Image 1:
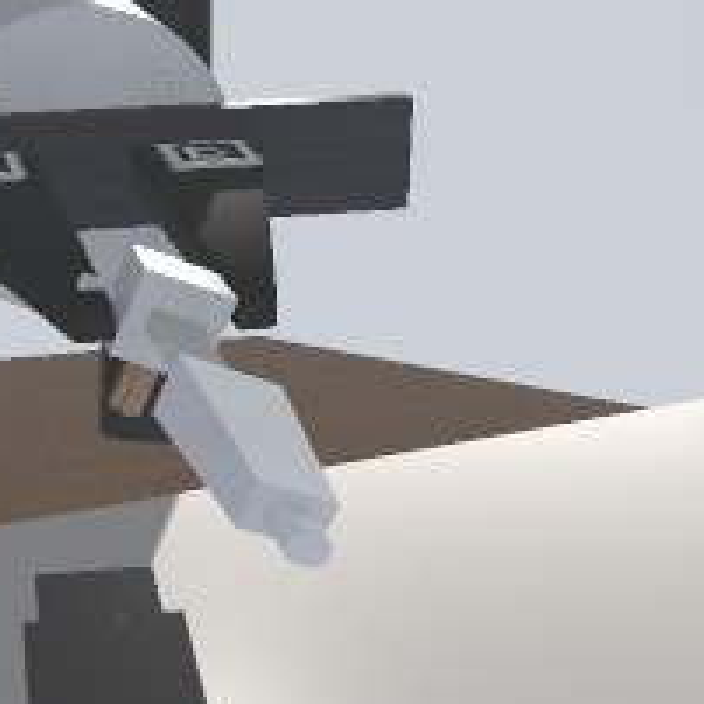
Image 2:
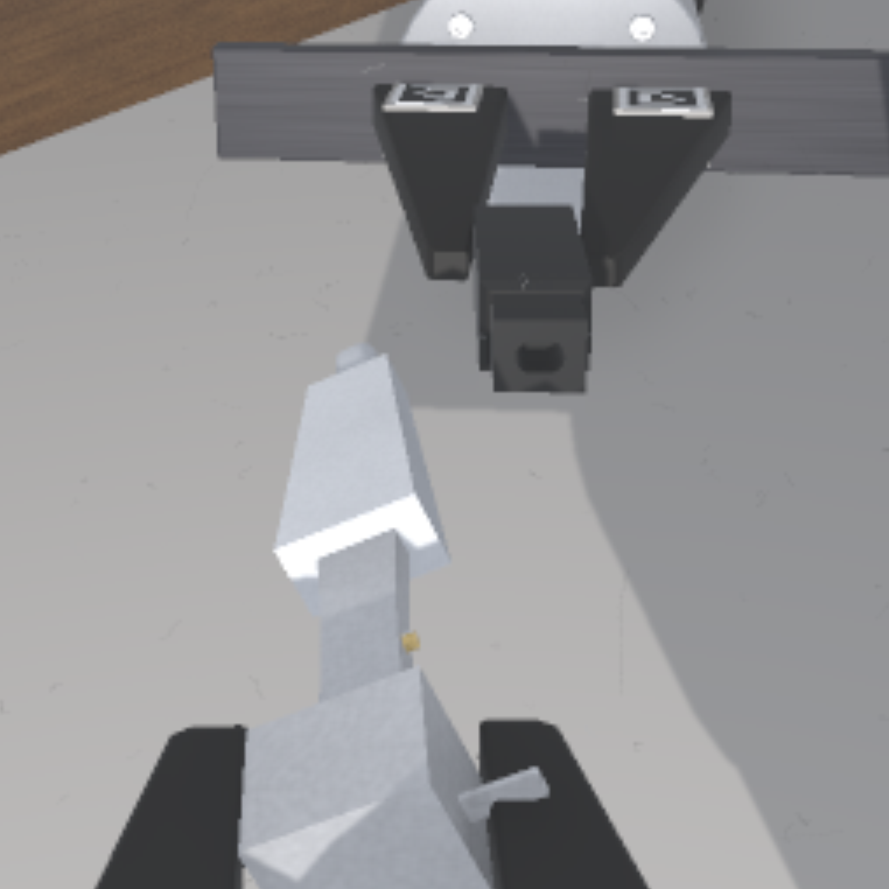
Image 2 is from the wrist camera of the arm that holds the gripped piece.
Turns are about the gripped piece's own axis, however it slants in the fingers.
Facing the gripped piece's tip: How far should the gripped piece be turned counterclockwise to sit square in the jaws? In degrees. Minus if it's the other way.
24

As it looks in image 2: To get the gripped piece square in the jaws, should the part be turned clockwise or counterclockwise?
clockwise

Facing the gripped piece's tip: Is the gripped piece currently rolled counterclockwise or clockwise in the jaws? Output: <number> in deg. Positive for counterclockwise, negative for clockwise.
-24

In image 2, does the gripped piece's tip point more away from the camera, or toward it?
away
